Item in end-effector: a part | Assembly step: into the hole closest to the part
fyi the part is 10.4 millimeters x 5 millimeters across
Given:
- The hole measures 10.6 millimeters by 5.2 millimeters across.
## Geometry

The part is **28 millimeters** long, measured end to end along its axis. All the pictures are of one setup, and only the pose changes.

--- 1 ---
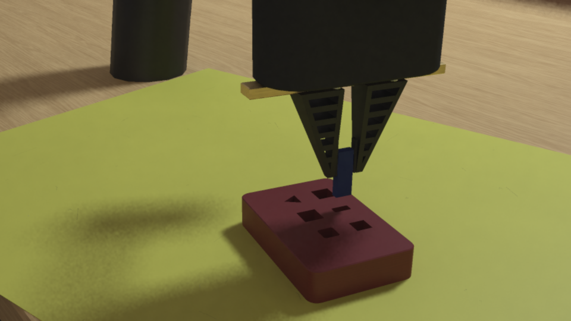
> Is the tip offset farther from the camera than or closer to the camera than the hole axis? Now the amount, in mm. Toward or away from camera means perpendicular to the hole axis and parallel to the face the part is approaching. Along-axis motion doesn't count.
0 mm
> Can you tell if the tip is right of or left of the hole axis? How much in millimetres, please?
0 mm
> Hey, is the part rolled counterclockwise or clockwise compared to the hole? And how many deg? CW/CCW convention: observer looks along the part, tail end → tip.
0°
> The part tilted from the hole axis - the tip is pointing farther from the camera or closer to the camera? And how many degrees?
0°
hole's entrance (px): x=341, y=208
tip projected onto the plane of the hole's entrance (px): x=341, y=208

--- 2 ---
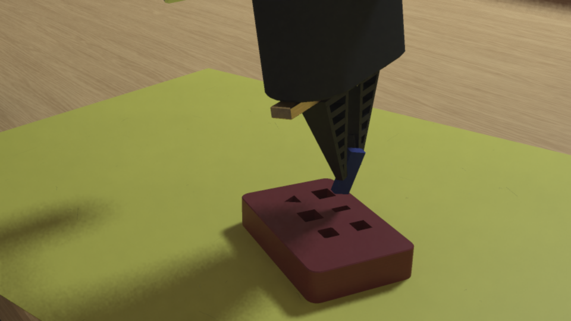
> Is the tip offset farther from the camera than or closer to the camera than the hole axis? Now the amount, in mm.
farther, 2 mm
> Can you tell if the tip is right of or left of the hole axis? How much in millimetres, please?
left, 1 mm
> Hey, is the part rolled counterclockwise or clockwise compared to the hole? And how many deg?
counterclockwise, 1°
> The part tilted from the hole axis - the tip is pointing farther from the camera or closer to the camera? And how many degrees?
farther, 1°
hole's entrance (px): x=341, y=208
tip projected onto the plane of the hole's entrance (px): x=339, y=207

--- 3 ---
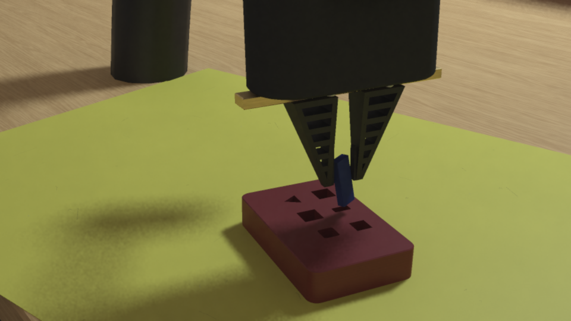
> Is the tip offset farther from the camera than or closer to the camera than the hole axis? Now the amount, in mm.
closer, 4 mm
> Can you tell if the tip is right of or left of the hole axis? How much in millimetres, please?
right, 3 mm
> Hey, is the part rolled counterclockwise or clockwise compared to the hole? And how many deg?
counterclockwise, 23°
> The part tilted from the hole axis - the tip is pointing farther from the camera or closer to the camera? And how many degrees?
farther, 3°
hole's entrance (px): x=341, y=208
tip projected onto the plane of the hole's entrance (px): x=345, y=212

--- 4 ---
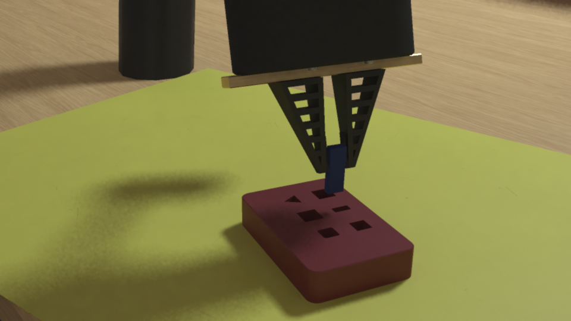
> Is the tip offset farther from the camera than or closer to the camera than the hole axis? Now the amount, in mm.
closer, 1 mm
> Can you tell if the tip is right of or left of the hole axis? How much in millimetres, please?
left, 5 mm
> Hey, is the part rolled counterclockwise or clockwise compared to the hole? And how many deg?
0°
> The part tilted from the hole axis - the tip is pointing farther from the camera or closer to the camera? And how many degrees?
0°
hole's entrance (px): x=341, y=208
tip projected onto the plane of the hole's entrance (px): x=332, y=209
